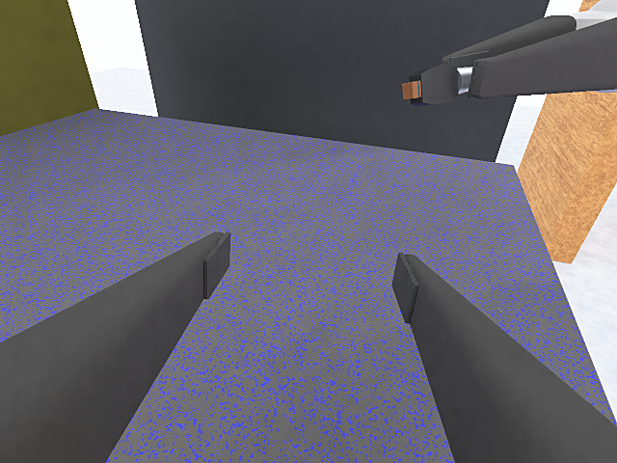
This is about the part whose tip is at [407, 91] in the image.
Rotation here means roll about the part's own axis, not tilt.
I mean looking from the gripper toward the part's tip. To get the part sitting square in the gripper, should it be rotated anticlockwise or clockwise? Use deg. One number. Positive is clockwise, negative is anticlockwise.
-15
